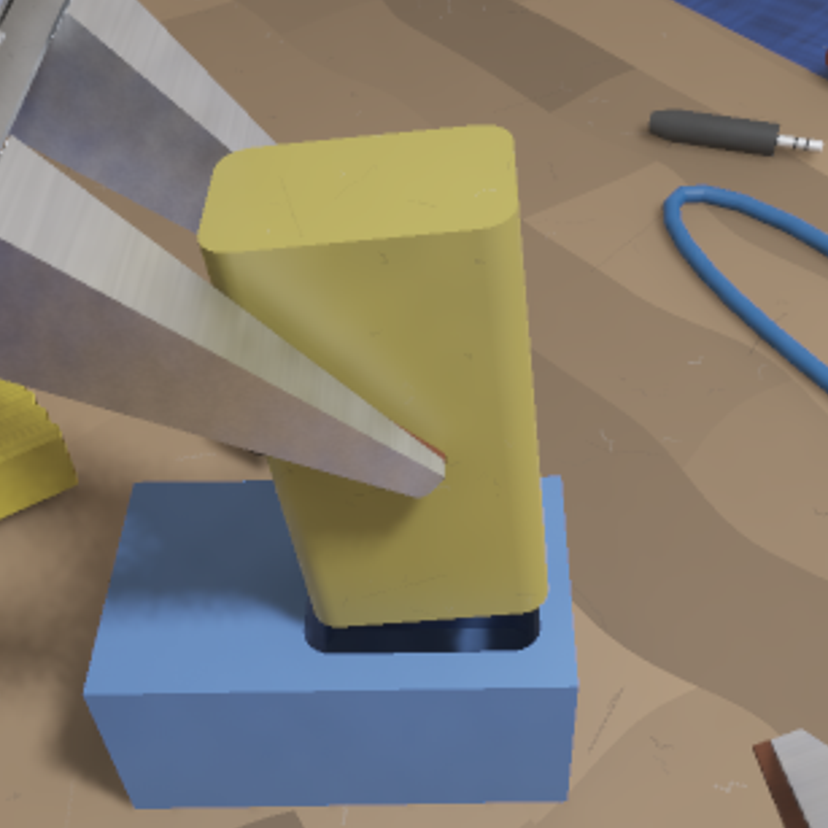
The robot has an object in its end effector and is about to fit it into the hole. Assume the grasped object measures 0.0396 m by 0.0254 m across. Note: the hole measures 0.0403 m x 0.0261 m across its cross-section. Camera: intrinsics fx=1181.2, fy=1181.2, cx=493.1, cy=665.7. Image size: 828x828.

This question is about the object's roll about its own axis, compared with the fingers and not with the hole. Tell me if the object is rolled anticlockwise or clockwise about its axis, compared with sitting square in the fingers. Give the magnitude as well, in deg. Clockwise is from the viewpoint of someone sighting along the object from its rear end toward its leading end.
0 deg

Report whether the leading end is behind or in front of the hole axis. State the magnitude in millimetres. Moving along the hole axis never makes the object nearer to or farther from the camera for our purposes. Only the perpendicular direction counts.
1.9 mm behind

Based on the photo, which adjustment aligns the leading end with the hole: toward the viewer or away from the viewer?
toward

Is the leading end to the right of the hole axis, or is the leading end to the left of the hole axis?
right

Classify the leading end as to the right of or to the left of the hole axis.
right

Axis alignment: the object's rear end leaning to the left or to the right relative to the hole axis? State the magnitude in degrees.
5 deg left

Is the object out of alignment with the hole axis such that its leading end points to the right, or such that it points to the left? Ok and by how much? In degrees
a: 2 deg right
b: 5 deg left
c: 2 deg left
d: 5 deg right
d

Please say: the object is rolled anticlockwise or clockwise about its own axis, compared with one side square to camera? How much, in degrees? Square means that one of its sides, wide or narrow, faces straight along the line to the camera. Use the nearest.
8 deg clockwise

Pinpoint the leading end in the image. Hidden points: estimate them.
(431, 564)

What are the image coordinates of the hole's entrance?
(423, 594)

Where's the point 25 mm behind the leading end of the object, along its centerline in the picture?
(410, 453)

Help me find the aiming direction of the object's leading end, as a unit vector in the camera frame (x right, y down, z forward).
[0.09, 0.63, 0.78]

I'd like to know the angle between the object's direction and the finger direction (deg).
45

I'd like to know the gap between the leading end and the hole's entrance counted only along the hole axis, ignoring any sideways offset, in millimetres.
5.4

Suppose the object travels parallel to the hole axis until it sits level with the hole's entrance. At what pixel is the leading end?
(432, 585)
